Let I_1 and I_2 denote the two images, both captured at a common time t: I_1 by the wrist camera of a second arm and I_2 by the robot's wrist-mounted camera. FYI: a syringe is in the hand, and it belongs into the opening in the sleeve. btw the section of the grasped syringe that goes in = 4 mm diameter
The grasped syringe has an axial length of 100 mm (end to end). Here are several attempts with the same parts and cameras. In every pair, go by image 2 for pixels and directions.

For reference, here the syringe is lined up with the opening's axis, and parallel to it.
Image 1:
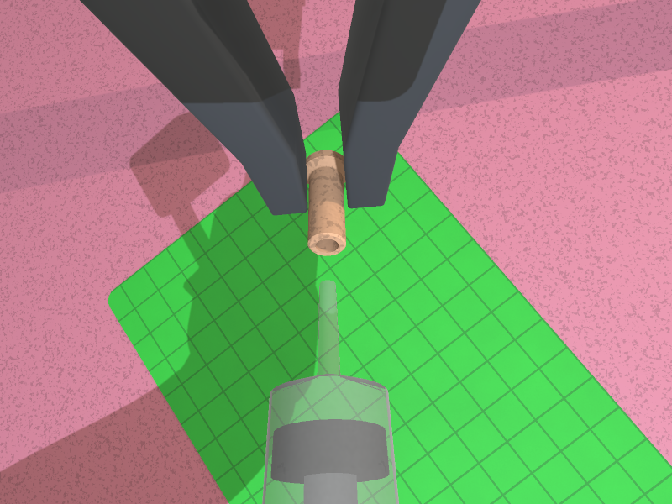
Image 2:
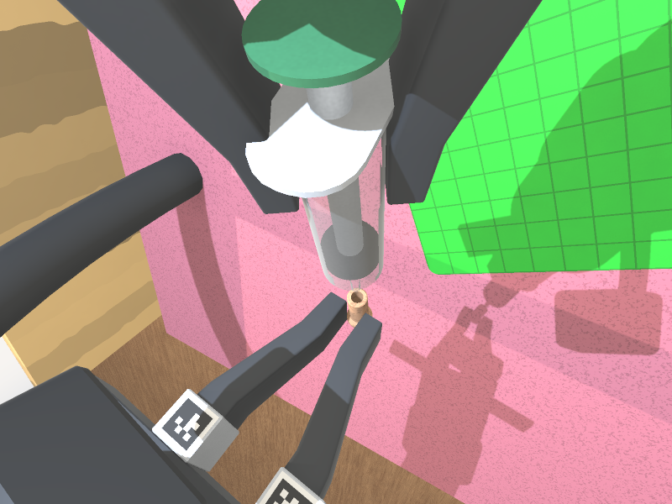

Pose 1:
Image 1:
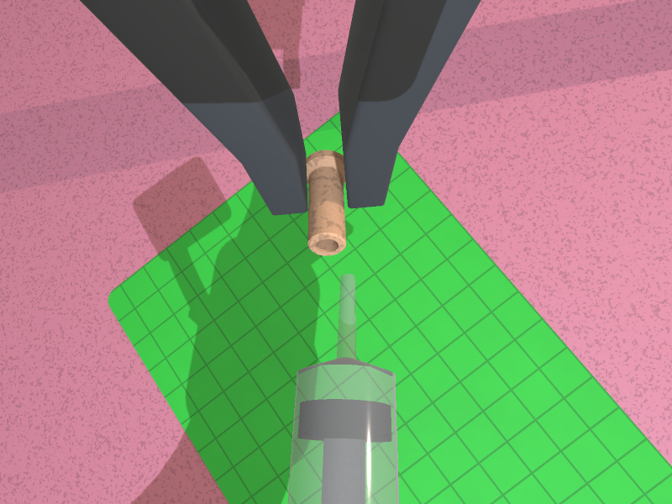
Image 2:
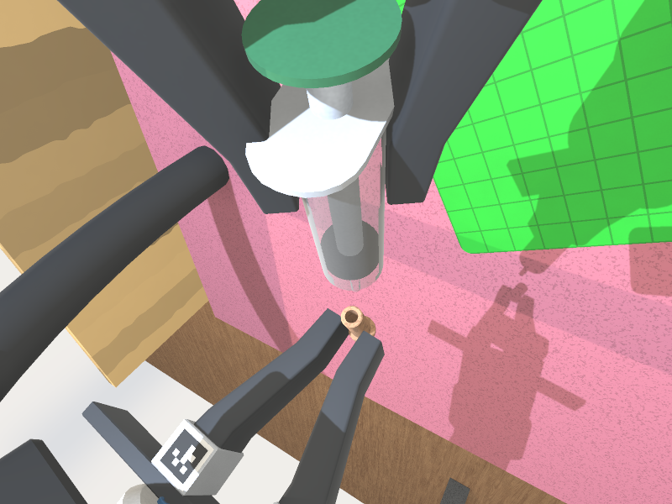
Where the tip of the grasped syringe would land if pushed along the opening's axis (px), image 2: (356, 289)
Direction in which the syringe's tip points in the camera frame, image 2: [0.09, 0.46, 0.88]

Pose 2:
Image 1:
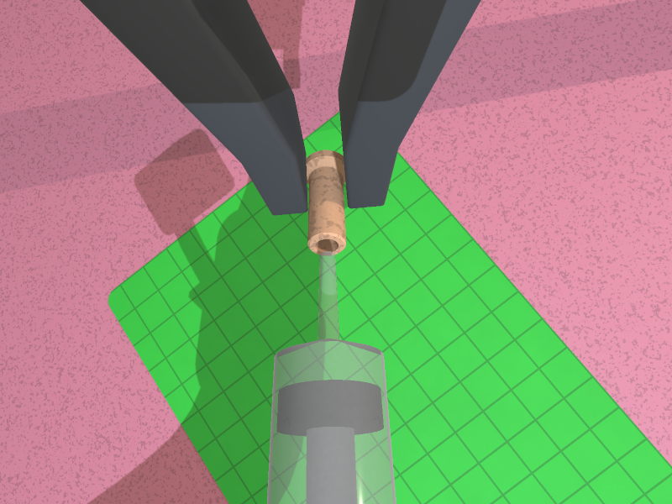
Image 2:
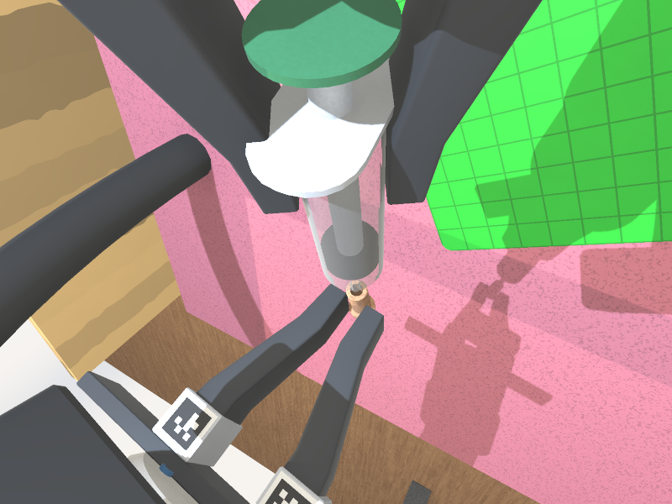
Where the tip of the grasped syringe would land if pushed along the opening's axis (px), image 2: (356, 289)
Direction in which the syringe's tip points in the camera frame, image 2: [0.09, 0.46, 0.88]

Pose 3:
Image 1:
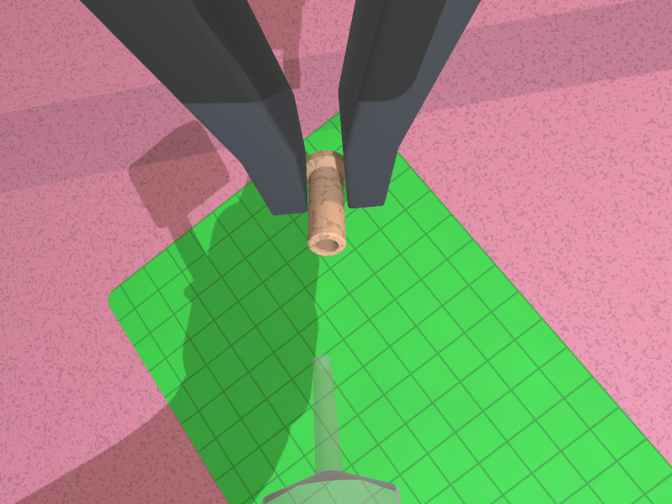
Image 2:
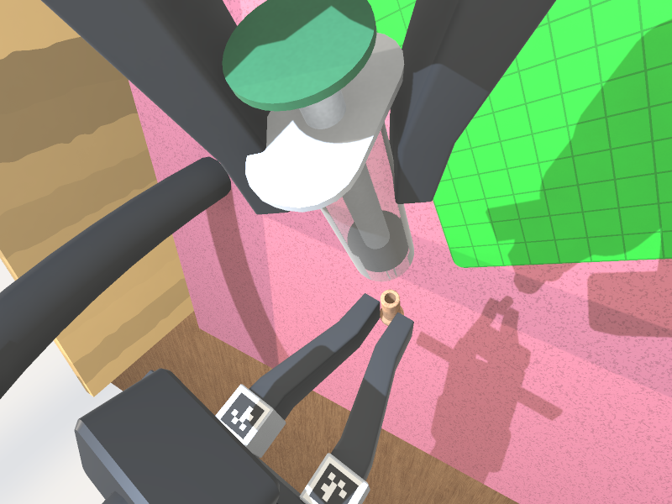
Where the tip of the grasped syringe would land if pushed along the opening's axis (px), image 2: (394, 297)
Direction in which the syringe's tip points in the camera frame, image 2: [0.26, 0.39, 0.88]

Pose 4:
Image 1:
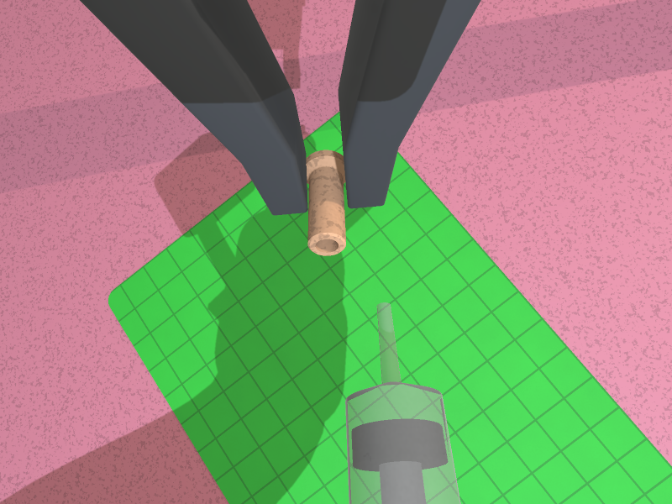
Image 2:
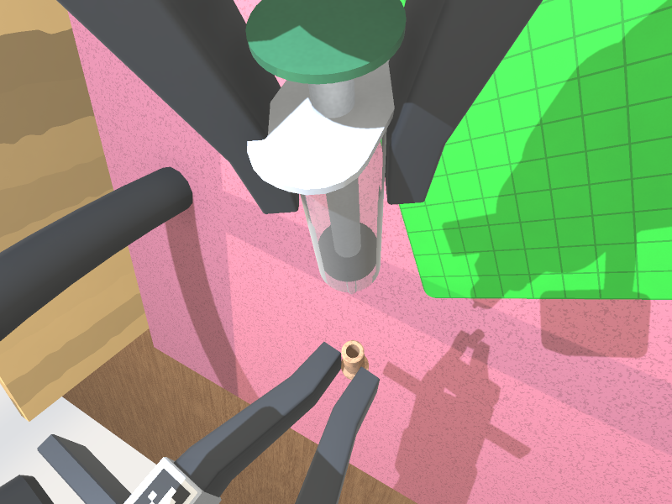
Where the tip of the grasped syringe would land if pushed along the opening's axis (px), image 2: (352, 296)
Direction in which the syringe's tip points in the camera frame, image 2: [0.07, 0.47, 0.88]
